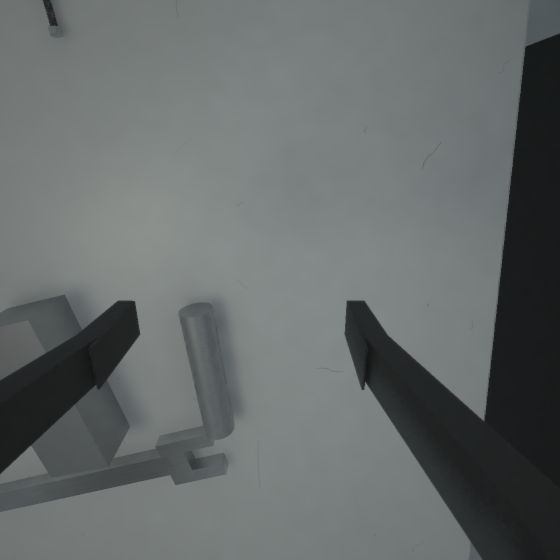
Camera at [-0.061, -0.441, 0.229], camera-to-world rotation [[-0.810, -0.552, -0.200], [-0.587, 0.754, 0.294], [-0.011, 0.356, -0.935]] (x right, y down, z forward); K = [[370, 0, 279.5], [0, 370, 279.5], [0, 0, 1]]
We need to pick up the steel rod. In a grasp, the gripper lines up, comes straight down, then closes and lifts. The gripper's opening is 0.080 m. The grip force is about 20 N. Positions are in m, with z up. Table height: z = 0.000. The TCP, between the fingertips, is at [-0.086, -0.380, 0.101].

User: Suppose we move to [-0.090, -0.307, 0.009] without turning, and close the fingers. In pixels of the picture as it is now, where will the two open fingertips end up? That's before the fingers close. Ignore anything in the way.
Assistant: [142, 337] and [260, 337]

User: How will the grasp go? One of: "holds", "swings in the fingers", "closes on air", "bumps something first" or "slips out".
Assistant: holds
